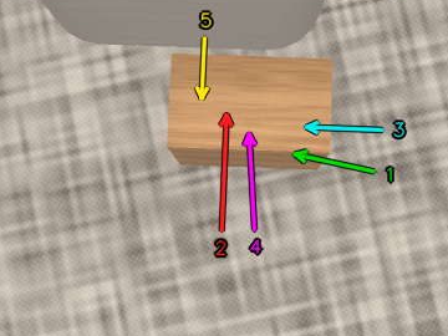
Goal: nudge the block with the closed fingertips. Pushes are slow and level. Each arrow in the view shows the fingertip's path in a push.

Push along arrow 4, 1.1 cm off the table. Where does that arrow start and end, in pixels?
From (254, 229) to (249, 134)

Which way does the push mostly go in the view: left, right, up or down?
up

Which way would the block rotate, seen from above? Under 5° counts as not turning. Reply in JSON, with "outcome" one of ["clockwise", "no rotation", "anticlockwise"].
{"outcome": "no rotation"}
